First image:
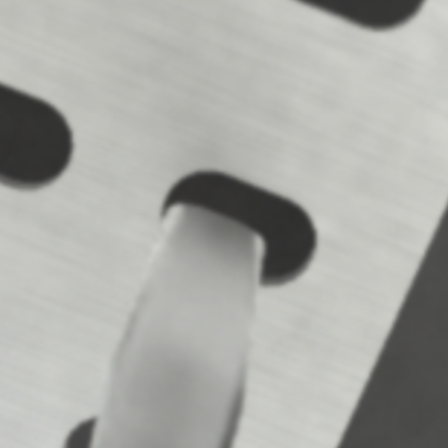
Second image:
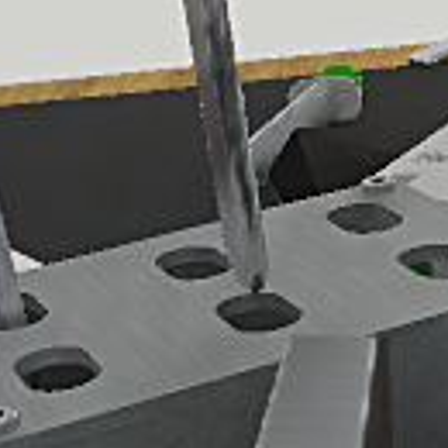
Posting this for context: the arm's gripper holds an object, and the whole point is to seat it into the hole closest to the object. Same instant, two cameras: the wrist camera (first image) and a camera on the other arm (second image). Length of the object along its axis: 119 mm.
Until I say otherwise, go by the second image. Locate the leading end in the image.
(251, 285)

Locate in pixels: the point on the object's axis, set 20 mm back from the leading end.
(232, 170)

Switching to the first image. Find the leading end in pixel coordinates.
(216, 224)

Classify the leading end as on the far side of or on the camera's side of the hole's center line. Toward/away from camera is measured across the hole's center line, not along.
camera's side

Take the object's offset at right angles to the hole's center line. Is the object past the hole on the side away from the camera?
No

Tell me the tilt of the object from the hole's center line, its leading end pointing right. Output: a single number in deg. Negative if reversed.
0

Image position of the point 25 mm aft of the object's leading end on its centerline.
(197, 301)

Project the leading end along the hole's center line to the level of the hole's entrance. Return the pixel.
(218, 215)

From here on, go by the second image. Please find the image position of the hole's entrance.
(257, 312)

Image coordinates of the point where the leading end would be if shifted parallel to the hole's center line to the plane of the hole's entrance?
(255, 306)

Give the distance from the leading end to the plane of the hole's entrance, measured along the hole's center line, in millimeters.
3.6

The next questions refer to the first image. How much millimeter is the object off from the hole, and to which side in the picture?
2.7 mm to the left

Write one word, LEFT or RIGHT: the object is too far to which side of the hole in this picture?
LEFT

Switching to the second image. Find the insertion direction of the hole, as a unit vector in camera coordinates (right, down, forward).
[0.10, 0.91, 0.41]

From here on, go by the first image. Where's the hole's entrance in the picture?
(239, 228)

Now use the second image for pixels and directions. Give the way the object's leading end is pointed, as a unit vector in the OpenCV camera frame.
[0.10, 0.91, 0.40]

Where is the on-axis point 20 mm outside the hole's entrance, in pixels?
(238, 196)

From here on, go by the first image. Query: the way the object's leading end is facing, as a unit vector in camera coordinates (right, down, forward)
[0.00, -0.18, 0.98]
